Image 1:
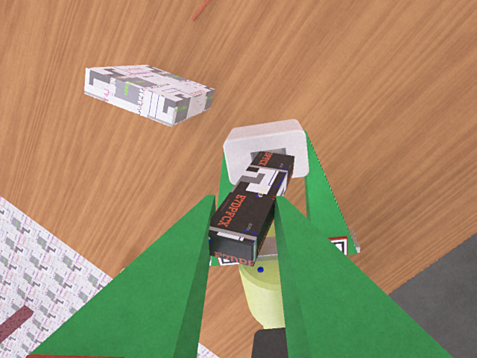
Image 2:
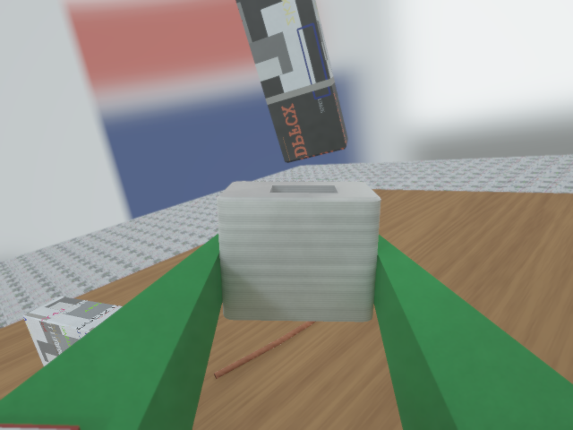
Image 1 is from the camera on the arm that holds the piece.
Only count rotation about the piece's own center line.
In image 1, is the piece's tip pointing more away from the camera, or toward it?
away

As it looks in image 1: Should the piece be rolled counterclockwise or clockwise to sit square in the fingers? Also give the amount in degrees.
1° clockwise

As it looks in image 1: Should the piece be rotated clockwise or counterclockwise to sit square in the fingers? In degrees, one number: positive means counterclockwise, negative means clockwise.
-1
